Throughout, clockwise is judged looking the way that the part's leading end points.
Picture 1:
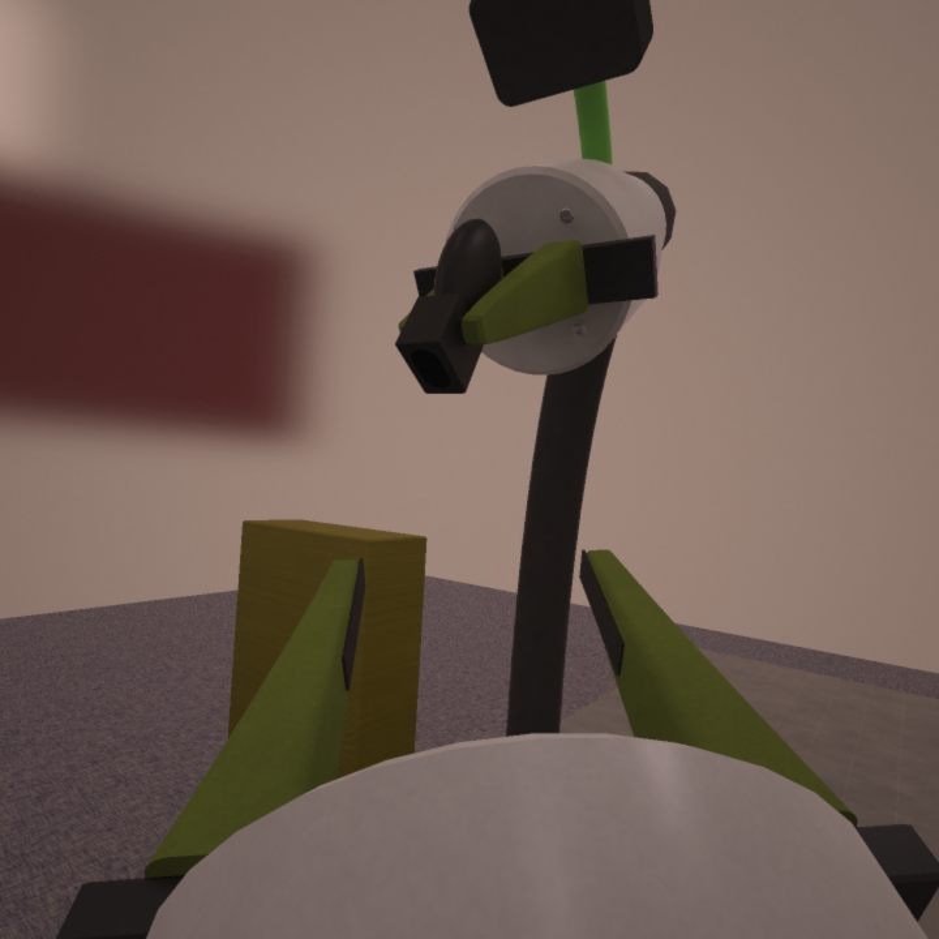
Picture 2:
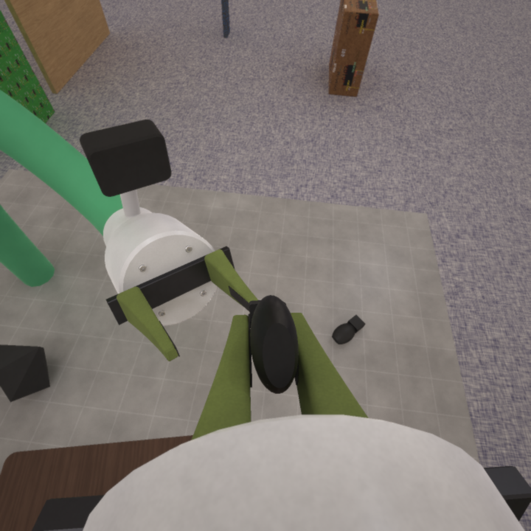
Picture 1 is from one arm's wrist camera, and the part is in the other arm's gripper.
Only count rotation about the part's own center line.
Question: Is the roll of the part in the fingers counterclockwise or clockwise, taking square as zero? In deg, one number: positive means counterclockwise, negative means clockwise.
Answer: 1
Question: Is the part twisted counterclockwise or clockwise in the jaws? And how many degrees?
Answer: 1° counterclockwise
